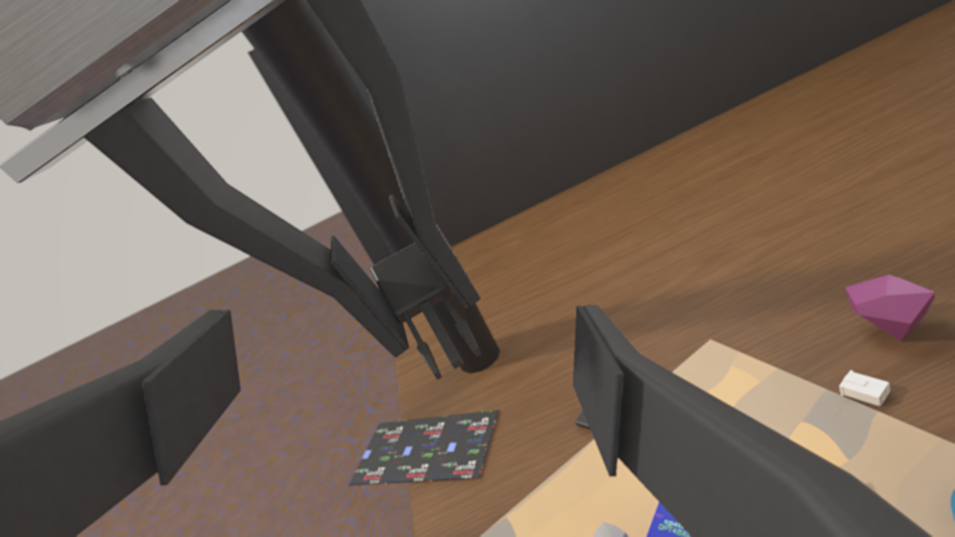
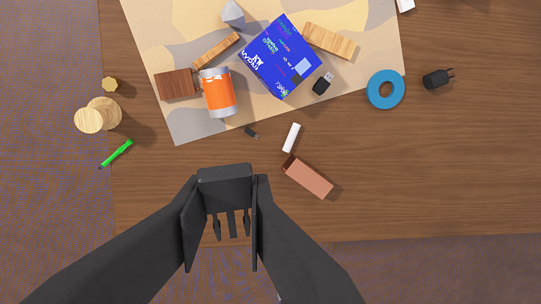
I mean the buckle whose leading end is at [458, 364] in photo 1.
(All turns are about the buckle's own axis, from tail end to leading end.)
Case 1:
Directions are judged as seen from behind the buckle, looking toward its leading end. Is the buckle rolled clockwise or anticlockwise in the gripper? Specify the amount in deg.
9.2 degrees anticlockwise
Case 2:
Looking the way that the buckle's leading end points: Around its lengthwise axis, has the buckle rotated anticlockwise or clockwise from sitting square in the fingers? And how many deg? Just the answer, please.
9.2 degrees anticlockwise
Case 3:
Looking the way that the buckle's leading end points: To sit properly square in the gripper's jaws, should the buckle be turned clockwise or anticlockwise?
Clockwise
